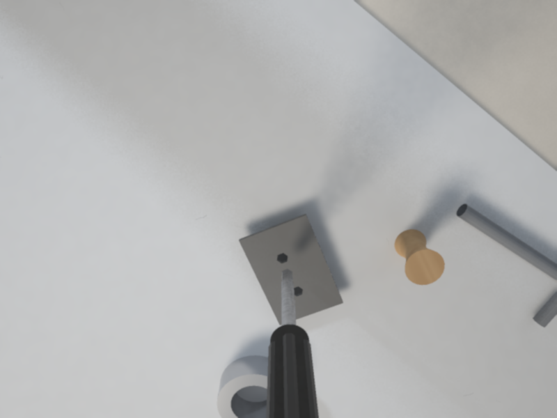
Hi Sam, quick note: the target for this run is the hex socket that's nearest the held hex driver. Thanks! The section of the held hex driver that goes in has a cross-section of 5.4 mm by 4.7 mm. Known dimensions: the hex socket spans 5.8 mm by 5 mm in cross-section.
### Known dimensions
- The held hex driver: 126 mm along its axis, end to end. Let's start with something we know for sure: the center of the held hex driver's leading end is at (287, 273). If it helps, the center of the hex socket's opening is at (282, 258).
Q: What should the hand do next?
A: Tilt the held hex driver's rear end 3° away from the camera, pivoting on its tip. Roll it 4° clockwise, as seen from its rear end. Move the held hex driver 2.0 mm left and 3.5 mm towards the camera. Then slide it straight in.

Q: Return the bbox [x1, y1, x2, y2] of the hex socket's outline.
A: [276, 253, 287, 263]

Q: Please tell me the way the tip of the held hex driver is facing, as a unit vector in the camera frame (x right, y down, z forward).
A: [0.00, -0.30, 0.95]

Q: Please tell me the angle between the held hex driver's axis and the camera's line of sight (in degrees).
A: 25°

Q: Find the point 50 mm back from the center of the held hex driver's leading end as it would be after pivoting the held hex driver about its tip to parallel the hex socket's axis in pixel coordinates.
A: (289, 339)

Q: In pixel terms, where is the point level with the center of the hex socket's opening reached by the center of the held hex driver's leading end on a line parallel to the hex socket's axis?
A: (286, 264)
